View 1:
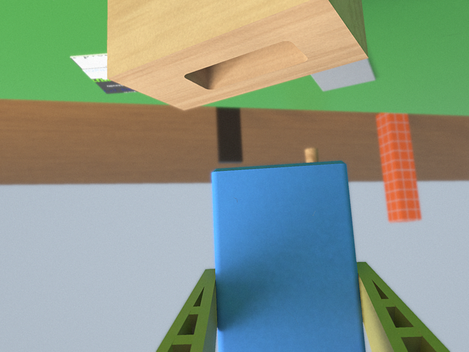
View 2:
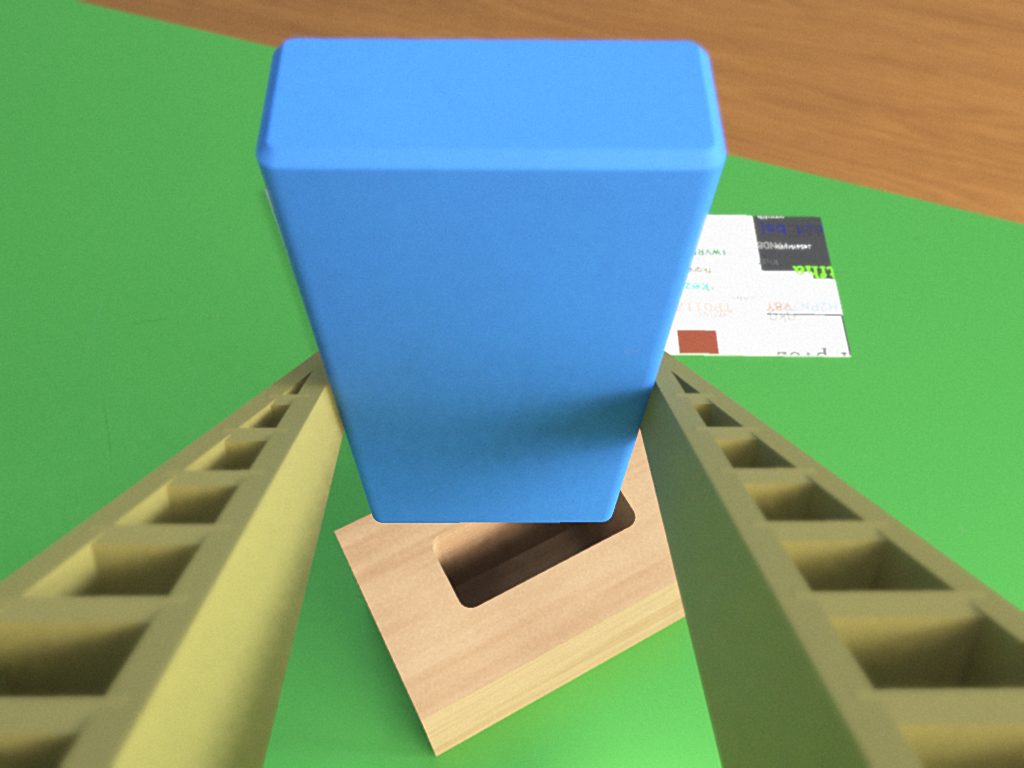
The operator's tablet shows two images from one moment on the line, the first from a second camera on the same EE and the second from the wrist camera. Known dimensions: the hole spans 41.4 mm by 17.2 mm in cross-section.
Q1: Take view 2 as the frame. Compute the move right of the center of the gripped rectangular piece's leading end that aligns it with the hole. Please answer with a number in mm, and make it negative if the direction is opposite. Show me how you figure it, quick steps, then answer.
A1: Tip at (492, 480), hole at (534, 530)
Gap along the axis ≈ 36.6 mm
Pushed straight in, it lands at (492, 552)
Its miss has a component of 40.8 px left
Scale that way ≈ 4.81 px/mm
Offset = 40.8 / 4.81 = 8.5 mm
Answer: 8.5
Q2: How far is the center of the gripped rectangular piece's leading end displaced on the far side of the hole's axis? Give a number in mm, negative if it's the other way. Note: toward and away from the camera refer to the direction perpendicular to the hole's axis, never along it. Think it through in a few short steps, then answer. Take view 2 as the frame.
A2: View 2: tip at (492, 480), hole at (534, 530)
View 1: tip at (277, 168), hole at (243, 68)
Let g be the gap along the axis, d the offset away from view 2's camera, and s the offset to the right in view 2
s ≈ -8.5 mm
In view 2 it looks 7.4 mm out along the axis: 0.35 g + 0.94 d + 0.06 s = 7.4
In view 1 it looks 31.0 mm out along the axis: 0.9 g + 0.43 d - 0.02 s = 31.0
Solving: g = 36.8 mm, d = -5.3 mm
Answer: -5.3
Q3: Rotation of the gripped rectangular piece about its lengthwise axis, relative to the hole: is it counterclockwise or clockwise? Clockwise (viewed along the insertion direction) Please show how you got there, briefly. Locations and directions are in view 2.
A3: Across its tip, its midline runs from (381, 481) to (602, 480)
Matched to the hole, that would run from (391, 530) to (587, 434)
So it's rolled about 28° clockwise
Answer: Clockwise
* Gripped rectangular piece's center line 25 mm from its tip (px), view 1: (283, 250)
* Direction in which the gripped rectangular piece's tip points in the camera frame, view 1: [-0.05, -0.98, 0.19]
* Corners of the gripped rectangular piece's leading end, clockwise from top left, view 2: (384, 445), (600, 444), (605, 517), (379, 518)
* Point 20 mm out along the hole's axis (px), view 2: (539, 493)
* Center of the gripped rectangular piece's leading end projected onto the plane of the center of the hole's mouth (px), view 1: (269, 59)
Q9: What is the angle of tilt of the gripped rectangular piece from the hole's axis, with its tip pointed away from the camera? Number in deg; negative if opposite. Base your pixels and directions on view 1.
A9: 0
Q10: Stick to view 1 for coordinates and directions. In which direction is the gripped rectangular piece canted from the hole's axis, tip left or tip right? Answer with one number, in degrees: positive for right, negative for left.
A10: 0
